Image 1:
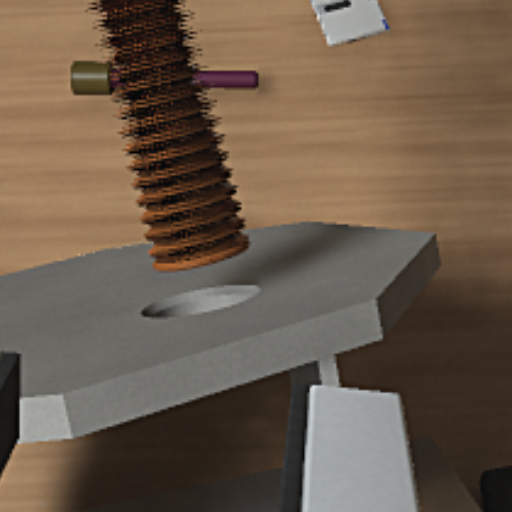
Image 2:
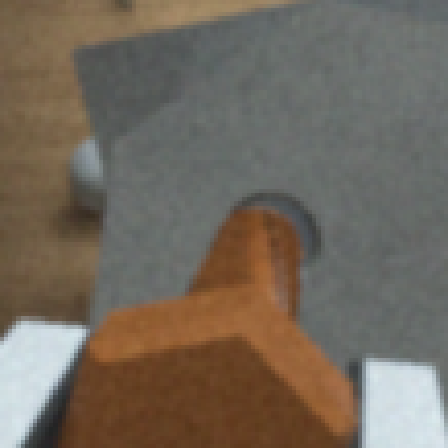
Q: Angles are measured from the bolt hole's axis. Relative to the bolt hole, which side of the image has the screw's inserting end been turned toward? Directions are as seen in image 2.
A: Left

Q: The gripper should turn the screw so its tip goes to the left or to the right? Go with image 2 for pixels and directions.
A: So the tip goes to the right.

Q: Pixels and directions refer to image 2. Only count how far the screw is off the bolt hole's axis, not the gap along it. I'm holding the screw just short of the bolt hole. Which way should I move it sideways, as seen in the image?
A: Right.

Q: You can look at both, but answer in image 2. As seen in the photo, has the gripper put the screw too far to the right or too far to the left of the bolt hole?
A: It has put it too far to the left.

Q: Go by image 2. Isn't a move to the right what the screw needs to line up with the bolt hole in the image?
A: Yes
